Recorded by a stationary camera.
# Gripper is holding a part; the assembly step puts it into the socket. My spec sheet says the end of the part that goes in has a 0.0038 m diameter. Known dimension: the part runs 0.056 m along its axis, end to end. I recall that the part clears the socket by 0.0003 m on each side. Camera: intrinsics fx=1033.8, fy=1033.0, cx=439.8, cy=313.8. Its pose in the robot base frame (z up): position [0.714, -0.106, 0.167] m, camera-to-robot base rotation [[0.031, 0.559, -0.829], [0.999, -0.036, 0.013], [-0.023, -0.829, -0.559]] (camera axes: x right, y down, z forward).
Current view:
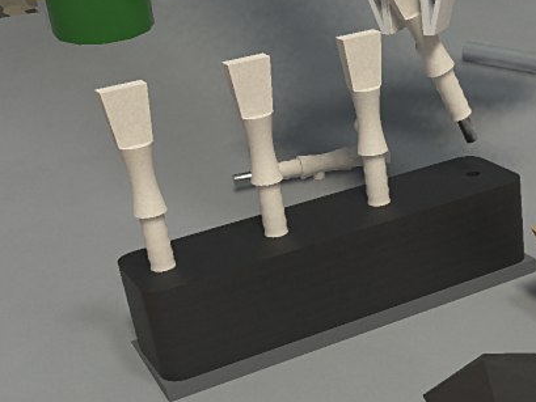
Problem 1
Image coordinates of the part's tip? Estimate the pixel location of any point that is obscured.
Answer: (472, 139)
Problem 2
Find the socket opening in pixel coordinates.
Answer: (472, 173)
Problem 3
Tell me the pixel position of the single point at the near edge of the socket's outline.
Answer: (472, 176)
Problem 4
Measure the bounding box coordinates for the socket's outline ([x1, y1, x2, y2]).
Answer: [465, 171, 479, 176]
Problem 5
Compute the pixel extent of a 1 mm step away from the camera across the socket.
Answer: 1.2
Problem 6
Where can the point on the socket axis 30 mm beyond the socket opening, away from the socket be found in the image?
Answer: (465, 74)
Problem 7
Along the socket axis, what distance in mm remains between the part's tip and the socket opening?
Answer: 10.8 mm
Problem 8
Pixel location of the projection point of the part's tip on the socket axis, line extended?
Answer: (470, 139)
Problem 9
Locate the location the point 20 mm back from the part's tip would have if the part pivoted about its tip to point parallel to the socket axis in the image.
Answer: (467, 72)
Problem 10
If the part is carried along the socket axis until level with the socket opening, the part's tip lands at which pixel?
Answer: (474, 174)
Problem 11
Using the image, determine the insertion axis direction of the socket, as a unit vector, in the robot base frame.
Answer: [0.11, 0.06, -0.99]
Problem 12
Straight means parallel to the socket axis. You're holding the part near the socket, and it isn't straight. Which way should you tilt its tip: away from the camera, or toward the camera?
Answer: toward
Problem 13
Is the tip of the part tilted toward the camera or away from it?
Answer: away
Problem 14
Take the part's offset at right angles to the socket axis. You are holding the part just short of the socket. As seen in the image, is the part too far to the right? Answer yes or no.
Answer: Yes
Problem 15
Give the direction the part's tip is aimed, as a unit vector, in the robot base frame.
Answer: [-0.03, 0.37, -0.93]
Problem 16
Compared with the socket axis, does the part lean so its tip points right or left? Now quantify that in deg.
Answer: 18 degrees right
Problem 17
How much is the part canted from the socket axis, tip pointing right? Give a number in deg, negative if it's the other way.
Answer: 18
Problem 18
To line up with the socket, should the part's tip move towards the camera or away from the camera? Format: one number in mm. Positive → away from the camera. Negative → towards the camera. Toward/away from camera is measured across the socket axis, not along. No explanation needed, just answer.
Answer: 0.8
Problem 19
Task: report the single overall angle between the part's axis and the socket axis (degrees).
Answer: 20
